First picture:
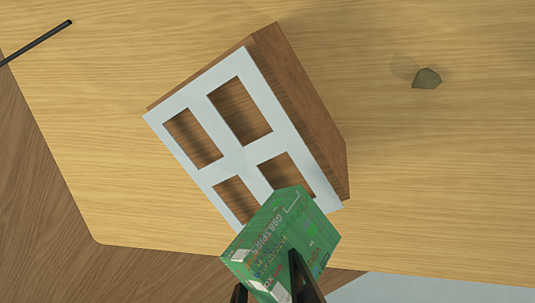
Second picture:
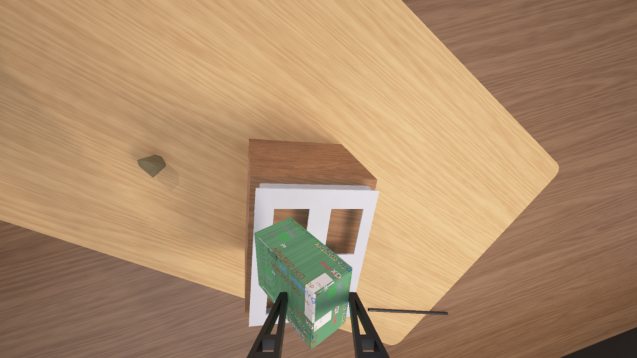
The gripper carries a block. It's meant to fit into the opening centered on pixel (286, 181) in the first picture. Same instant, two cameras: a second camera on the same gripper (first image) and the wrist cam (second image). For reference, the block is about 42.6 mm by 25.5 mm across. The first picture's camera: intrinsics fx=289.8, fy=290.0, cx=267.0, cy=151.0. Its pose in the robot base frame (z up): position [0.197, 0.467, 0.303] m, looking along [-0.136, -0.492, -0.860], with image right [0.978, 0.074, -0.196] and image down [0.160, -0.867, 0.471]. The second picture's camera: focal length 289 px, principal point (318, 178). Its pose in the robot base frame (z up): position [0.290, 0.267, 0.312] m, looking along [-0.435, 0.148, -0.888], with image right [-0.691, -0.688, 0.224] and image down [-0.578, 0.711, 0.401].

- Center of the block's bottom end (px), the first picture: (307, 211)
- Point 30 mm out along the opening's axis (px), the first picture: (280, 208)
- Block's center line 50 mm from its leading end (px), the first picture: (261, 279)
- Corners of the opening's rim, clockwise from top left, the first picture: (255, 165), (286, 151), (317, 197), (286, 209)
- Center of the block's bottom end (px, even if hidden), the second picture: (273, 250)
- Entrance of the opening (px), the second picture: (289, 233)
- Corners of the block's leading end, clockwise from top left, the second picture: (254, 232), (288, 217), (289, 265), (259, 282)
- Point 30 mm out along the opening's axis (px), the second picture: (295, 259)
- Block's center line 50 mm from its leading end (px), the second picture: (325, 303)
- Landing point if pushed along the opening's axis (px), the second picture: (269, 224)
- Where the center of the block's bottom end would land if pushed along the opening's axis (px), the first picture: (311, 183)
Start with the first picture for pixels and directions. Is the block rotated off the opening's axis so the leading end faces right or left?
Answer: Right
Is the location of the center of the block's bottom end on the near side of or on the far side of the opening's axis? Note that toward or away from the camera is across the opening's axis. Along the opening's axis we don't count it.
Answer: Near side
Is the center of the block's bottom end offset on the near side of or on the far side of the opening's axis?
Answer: Near side
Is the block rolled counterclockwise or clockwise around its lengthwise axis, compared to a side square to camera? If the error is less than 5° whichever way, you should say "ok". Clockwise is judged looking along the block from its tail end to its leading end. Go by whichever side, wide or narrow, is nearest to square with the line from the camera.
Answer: Clockwise
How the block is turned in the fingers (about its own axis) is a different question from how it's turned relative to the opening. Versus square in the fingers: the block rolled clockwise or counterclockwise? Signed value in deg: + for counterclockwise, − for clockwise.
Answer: -3
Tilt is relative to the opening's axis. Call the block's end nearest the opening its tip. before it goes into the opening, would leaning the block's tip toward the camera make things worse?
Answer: yes
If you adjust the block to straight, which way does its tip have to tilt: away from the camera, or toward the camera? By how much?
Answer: Away from the camera, 17 degrees
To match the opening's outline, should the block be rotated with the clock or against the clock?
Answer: with
